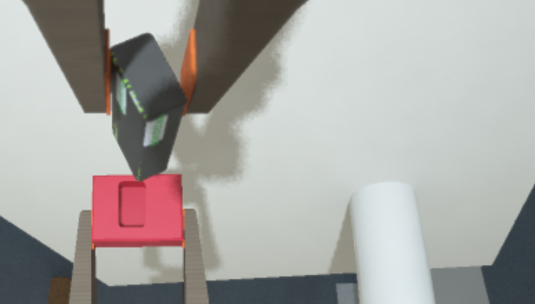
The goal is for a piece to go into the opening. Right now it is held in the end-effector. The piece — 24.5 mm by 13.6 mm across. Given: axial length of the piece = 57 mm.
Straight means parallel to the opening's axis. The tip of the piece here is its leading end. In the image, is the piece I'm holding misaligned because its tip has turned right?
No

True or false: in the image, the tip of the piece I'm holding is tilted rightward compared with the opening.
False

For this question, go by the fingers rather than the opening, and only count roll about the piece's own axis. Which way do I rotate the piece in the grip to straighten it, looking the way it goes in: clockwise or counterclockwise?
clockwise

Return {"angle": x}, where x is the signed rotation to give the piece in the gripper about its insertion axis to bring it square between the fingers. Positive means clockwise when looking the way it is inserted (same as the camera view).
{"angle": 25.4}

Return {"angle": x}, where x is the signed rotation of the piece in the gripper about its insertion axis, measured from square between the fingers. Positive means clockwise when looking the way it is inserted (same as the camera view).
{"angle": -25.4}

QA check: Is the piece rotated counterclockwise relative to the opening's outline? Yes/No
Yes

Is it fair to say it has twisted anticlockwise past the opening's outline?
Yes

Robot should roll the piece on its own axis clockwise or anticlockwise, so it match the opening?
clockwise

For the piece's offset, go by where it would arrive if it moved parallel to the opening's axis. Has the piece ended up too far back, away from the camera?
Yes

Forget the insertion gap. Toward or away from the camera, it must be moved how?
Toward the camera

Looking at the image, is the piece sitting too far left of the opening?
No

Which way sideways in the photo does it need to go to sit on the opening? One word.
left
